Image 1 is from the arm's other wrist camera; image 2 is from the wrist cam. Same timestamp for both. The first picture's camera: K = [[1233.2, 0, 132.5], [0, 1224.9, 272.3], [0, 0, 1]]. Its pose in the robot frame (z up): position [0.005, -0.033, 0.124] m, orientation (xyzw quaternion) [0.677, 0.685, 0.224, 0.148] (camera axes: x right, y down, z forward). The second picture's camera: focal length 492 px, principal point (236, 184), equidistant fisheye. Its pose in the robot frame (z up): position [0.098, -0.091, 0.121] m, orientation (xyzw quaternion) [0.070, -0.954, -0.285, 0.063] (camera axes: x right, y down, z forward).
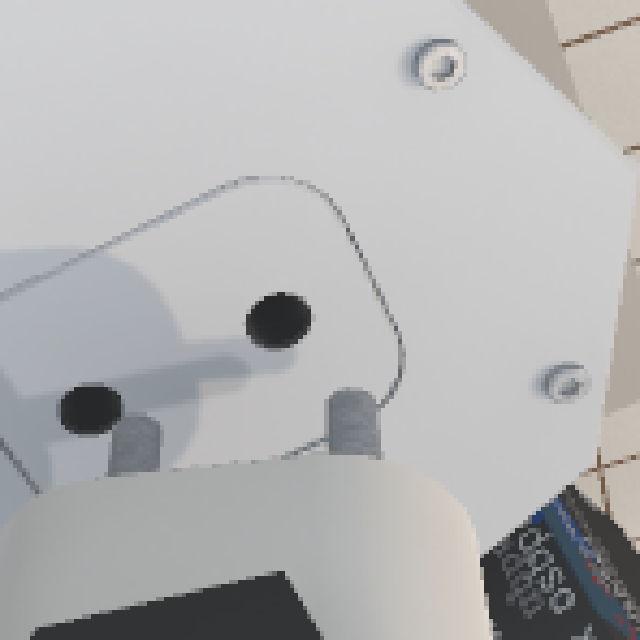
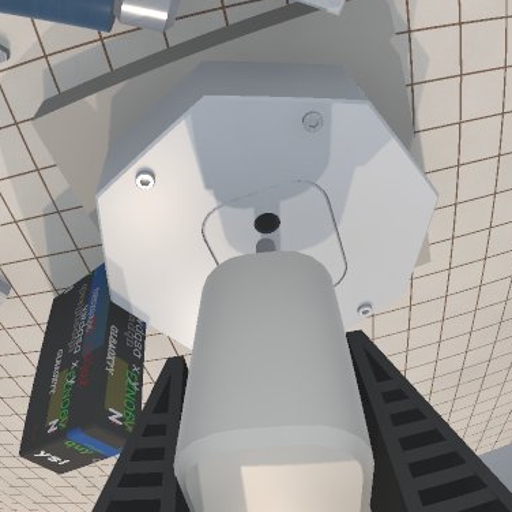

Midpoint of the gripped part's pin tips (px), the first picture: (242, 414)
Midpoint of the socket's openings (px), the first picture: (183, 366)
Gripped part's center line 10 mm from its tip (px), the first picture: (240, 500)
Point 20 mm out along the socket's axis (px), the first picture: (219, 515)
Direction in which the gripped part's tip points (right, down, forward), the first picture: [0.09, -0.62, 0.78]
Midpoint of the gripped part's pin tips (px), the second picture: (269, 280)
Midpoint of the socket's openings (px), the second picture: (278, 252)
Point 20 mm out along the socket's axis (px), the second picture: (292, 315)
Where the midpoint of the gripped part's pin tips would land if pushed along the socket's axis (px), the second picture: (267, 266)
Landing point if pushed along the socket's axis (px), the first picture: (233, 382)
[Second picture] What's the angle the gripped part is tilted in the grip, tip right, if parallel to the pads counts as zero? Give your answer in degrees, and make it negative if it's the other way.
4
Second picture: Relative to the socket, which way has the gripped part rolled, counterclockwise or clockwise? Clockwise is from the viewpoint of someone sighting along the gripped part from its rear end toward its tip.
Clockwise
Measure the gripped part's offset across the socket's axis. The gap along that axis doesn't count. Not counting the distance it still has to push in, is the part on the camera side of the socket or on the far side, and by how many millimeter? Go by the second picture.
On the far side, 3.7 mm.
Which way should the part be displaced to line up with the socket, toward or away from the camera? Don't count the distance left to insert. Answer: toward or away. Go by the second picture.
toward
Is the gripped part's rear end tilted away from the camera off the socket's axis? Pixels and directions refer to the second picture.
No
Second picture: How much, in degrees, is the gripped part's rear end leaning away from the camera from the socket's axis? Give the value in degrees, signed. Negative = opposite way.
-13
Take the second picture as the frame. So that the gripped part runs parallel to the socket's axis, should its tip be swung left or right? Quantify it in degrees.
4° left
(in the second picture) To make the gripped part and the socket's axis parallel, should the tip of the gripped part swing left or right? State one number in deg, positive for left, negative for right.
4
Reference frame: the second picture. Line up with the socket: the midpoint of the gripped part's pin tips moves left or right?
Right
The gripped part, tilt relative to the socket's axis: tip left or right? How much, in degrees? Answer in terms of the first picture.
13° right
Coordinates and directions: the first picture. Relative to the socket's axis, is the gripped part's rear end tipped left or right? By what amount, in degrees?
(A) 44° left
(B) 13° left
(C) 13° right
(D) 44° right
B
